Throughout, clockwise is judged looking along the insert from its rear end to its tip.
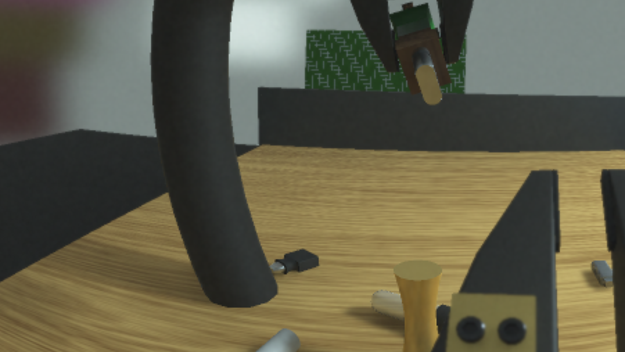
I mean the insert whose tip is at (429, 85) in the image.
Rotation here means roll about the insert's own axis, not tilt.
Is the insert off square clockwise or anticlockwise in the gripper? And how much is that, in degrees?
9.9° clockwise
